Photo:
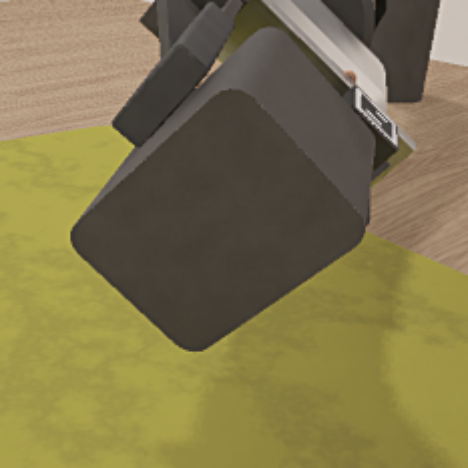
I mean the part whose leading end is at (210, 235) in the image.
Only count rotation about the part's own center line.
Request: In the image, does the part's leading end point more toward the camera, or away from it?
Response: Toward
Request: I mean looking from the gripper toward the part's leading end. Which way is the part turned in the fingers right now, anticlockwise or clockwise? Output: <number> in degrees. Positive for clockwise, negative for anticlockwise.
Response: -4.0
